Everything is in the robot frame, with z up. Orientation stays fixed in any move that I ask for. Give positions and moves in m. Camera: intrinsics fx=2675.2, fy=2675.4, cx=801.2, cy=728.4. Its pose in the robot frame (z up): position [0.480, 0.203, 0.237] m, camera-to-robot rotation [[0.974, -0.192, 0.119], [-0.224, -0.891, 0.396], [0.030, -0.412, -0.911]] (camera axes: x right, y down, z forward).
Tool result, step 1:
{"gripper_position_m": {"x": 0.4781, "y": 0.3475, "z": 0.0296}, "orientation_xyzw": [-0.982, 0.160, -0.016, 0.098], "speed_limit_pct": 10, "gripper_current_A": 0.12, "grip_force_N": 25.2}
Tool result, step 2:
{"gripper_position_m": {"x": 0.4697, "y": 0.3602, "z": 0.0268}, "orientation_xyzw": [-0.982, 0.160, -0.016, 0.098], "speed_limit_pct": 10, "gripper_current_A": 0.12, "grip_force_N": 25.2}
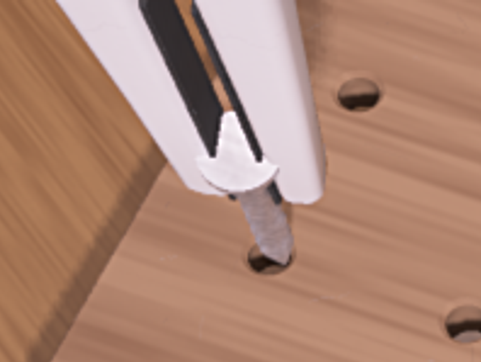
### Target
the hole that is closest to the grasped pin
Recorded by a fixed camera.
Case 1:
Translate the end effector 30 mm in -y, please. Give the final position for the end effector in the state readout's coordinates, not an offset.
{"x": 0.4697, "y": 0.3302, "z": 0.0268}
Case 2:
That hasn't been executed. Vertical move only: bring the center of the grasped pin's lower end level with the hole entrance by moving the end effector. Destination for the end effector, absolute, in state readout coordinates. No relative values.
{"x": 0.4697, "y": 0.3602, "z": 0.0254}
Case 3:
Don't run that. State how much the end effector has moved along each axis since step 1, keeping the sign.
{"x": -0.0084, "y": 0.0127, "z": -0.0028}
